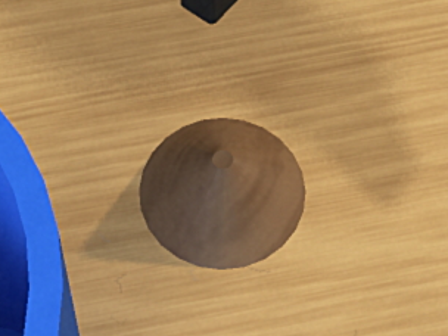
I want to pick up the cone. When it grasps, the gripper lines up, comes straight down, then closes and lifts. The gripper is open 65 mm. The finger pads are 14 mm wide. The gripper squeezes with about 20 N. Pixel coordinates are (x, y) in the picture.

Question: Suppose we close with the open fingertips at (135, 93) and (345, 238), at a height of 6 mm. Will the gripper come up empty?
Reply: Yes
